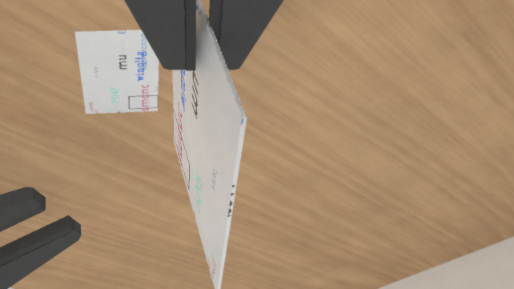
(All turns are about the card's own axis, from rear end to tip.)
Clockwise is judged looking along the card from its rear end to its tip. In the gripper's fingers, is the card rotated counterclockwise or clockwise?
counterclockwise
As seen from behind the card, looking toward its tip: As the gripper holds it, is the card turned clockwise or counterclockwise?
counterclockwise
